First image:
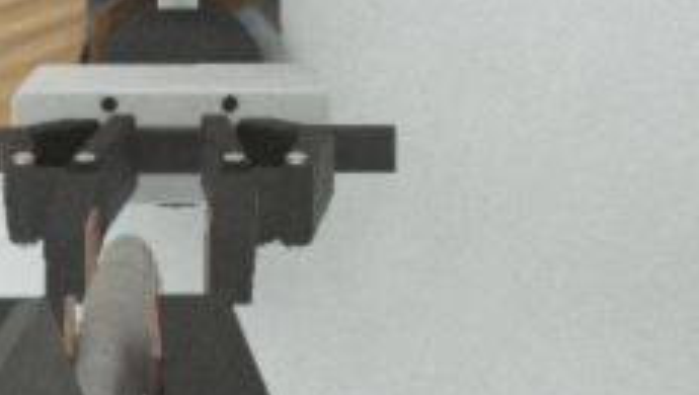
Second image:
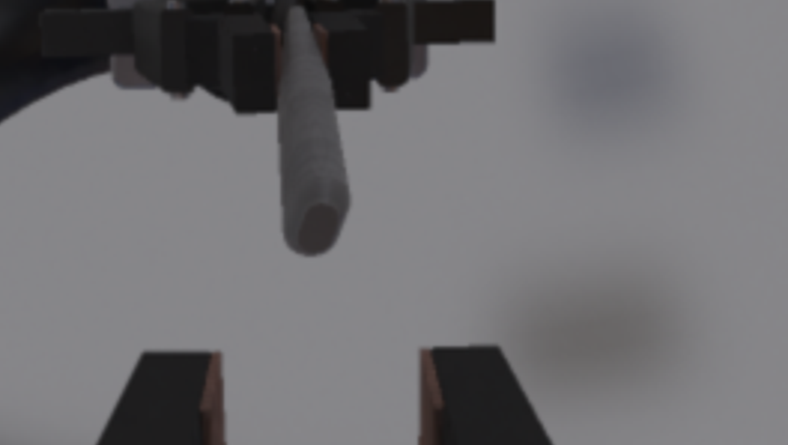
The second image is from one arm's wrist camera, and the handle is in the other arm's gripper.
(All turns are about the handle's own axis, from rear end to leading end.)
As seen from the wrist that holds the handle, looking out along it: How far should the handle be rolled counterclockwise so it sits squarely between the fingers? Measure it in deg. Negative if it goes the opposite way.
-19

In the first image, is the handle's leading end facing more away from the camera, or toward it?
Away

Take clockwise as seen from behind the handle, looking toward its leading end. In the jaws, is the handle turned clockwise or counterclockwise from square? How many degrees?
19° counterclockwise

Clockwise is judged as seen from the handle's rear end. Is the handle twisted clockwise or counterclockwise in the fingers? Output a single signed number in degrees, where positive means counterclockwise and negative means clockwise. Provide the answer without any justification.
19
